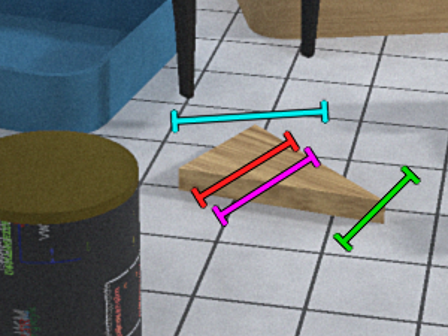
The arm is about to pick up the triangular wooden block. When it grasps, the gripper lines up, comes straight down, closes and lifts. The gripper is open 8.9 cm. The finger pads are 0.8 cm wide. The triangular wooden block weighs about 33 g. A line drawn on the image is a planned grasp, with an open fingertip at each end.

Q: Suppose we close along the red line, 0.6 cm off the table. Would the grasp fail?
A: No.
